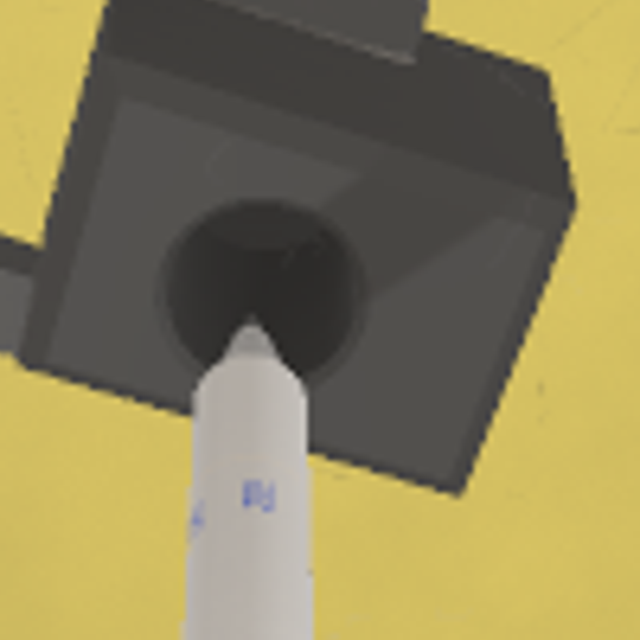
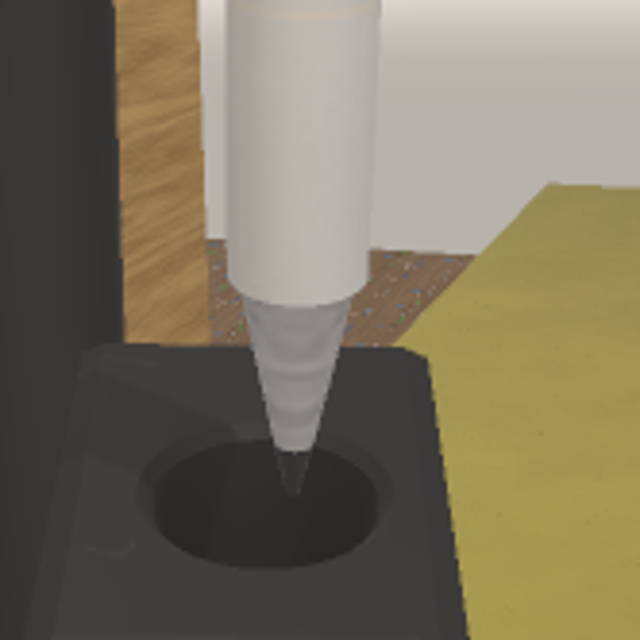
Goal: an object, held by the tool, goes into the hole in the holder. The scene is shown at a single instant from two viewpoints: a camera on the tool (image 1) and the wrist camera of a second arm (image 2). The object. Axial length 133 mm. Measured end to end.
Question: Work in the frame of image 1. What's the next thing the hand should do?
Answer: It's lined up and straight, so push it straight in.
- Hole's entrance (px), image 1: [262, 301]
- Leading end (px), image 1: [251, 320]
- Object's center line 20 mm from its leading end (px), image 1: [250, 429]
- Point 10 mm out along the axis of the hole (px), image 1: [260, 352]
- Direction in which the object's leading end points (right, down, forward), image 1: [-0.02, -0.60, 0.80]
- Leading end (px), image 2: [292, 492]
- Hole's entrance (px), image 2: [265, 491]
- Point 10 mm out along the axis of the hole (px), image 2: [267, 361]
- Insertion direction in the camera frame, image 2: [-0.02, 0.81, 0.59]
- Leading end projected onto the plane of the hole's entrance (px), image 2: [292, 494]
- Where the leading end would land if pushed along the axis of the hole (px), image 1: [251, 319]
